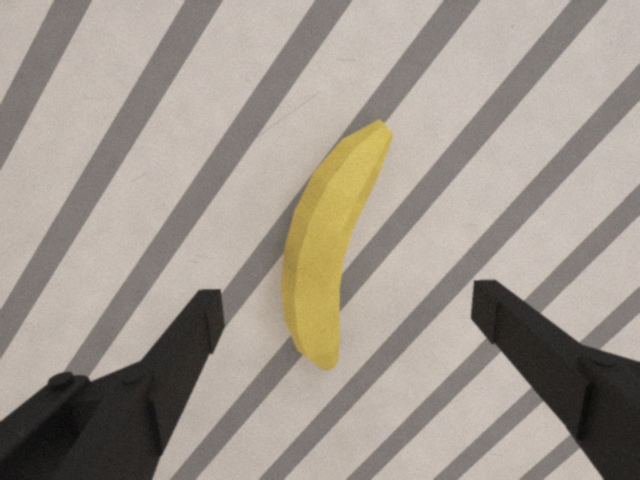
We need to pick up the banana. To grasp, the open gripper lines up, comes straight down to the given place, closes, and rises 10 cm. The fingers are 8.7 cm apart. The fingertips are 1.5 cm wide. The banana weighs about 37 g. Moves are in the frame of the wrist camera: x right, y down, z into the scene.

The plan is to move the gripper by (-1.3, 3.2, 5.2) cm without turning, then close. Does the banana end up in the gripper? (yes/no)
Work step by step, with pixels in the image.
Open fingertips: (224, 355) and (403, 349)
Their height above the table: 0.5 cm
Way in: clear.
The fingers overlap it by 1.4 cm from their tips.
Width at the pads: 2.0 cm
Once gripped, the pads press on it about 10° from head-on.
Weight: about 37 g
Center of mass: (324, 255), 4.9 cm horizontally from the middle of where it's gripped
The pads can hold that.
Answer: yes

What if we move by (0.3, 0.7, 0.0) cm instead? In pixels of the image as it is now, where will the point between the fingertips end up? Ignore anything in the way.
(356, 323)
